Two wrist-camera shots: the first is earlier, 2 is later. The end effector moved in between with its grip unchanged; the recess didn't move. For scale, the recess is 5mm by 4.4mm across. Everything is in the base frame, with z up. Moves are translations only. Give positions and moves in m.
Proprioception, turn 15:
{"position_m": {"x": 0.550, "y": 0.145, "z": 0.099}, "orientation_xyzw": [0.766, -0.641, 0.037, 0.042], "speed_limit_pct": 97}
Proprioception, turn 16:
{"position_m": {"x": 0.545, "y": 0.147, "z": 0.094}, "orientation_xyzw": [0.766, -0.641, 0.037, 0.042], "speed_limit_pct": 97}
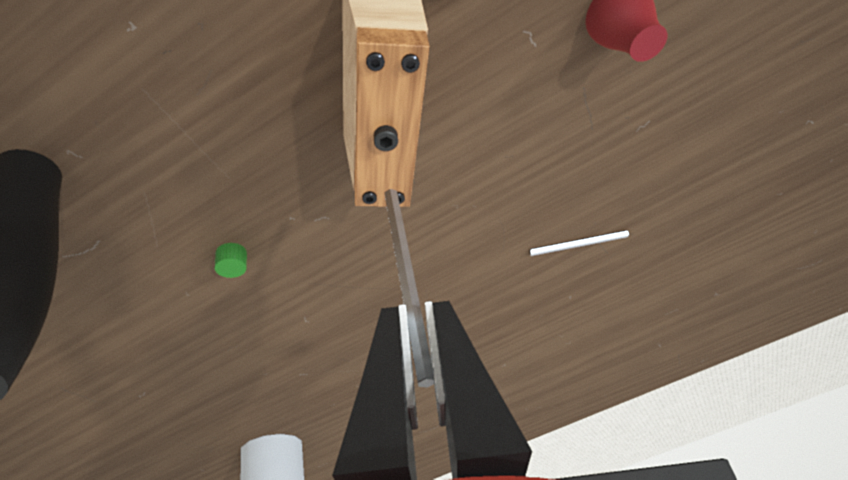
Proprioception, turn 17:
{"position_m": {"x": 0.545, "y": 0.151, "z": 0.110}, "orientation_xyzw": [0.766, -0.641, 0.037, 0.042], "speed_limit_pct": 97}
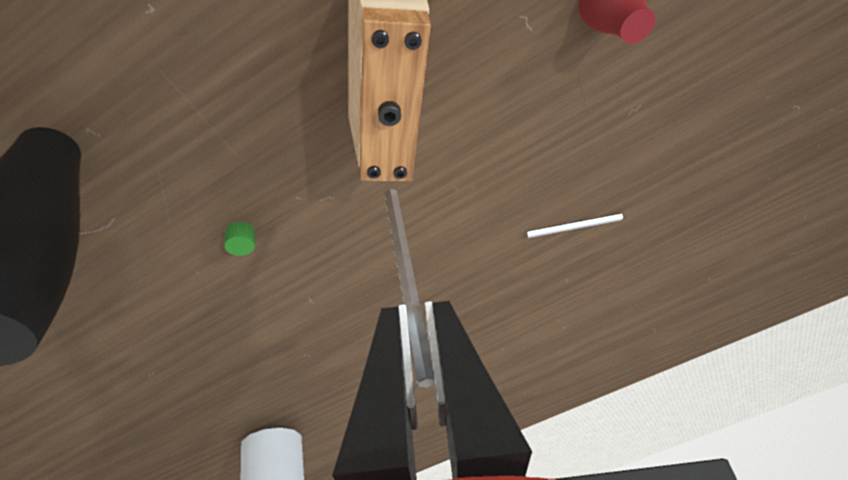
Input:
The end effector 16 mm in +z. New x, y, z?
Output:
{"x": 0.545, "y": 0.151, "z": 0.126}
